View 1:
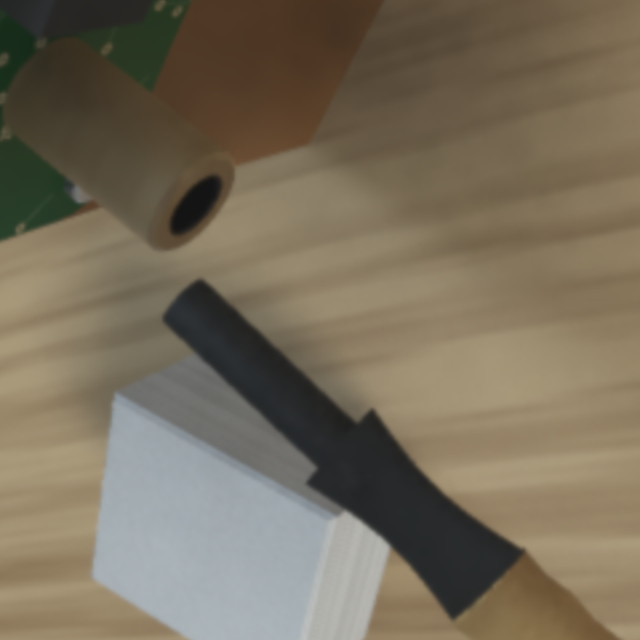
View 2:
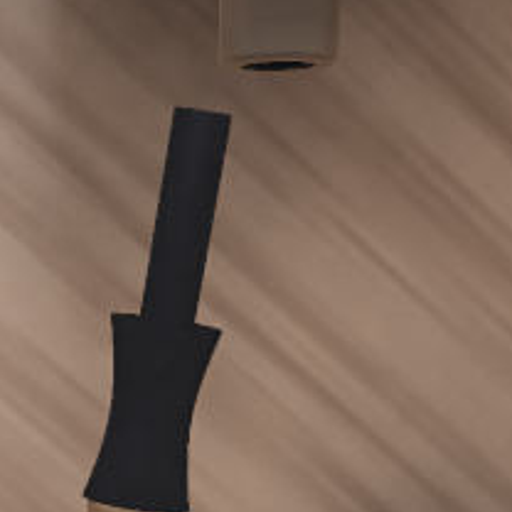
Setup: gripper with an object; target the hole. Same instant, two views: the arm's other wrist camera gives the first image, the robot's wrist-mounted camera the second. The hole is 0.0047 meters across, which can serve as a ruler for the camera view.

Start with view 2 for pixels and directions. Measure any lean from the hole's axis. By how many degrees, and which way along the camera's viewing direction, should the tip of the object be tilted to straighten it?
6° away from the camera
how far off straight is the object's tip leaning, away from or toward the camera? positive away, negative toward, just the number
-6°
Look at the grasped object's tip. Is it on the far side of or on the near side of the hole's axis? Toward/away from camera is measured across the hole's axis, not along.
Near side
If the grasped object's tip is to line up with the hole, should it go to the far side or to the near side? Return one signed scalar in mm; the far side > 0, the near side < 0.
2.5
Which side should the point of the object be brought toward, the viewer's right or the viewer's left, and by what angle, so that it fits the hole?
The viewer's left, 10°
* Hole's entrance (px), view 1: [195, 205]
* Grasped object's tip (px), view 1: [182, 299]
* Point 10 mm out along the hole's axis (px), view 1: [301, 290]
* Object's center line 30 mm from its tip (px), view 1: [499, 597]
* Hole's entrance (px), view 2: [278, 66]
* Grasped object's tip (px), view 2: [203, 110]
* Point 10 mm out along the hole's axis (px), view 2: [275, 213]
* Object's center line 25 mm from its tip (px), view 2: [144, 454]
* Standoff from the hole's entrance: 3.1 mm
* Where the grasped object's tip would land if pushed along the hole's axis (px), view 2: [203, 63]
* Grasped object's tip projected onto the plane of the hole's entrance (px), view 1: [151, 273]
